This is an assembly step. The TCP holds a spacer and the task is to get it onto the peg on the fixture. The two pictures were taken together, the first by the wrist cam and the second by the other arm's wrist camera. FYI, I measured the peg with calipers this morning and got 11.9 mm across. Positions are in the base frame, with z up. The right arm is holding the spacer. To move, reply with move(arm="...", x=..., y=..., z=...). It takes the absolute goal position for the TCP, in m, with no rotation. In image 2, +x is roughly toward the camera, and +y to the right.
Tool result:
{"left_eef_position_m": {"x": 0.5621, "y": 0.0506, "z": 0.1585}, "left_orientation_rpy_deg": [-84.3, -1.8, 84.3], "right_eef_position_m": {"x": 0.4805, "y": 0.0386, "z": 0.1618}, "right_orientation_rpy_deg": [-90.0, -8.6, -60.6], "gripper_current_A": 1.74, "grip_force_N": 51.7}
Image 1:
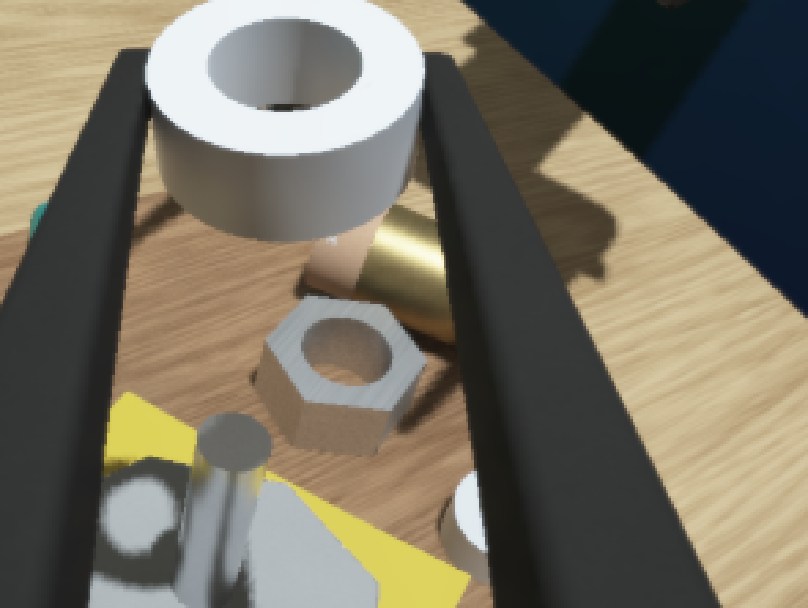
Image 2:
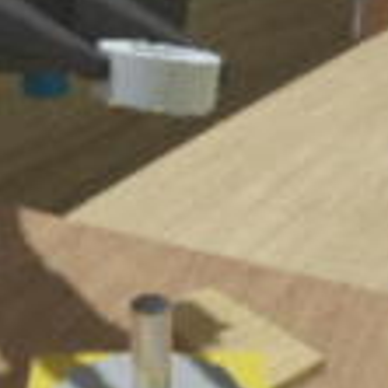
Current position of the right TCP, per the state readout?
{"x": 0.4805, "y": 0.0386, "z": 0.1618}
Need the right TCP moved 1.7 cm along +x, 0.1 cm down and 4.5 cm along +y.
move(arm="right", x=0.4975, y=0.0836, z=0.1608)
